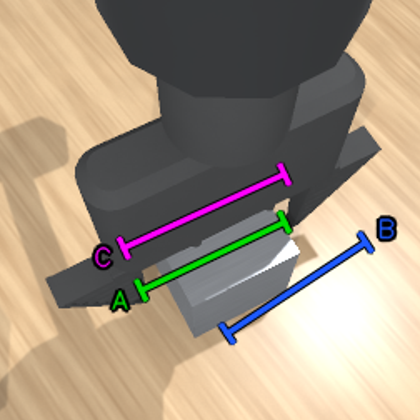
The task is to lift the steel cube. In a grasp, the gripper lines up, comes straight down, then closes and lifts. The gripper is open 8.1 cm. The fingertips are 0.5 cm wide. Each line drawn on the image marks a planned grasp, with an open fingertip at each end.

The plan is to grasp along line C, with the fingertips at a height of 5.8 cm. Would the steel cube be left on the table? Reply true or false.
true
